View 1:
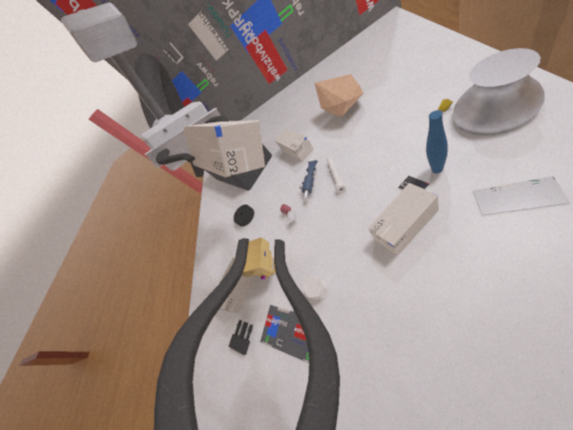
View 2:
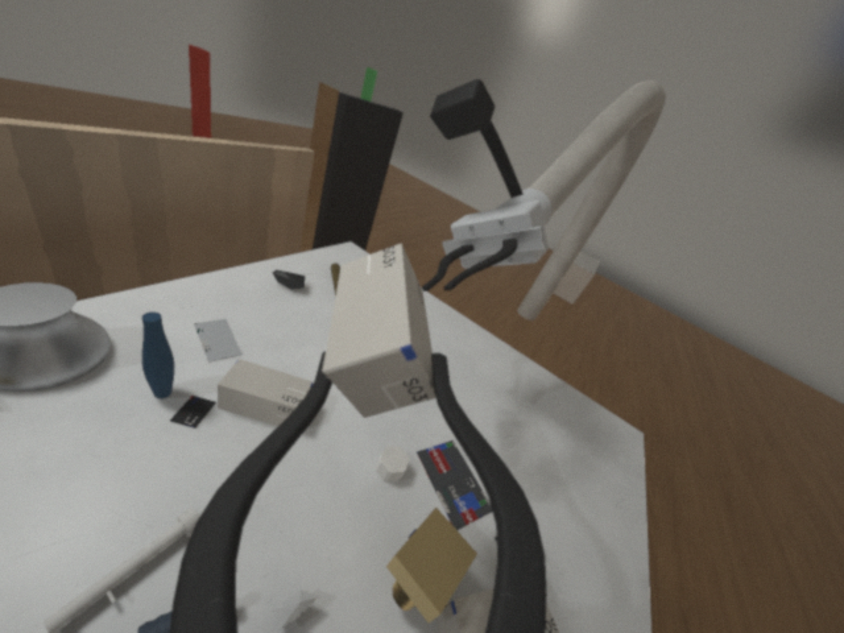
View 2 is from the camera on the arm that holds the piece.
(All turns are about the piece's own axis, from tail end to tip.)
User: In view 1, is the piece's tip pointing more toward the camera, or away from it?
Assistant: Toward
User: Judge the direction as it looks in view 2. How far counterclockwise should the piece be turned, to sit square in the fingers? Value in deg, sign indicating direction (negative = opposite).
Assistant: -24
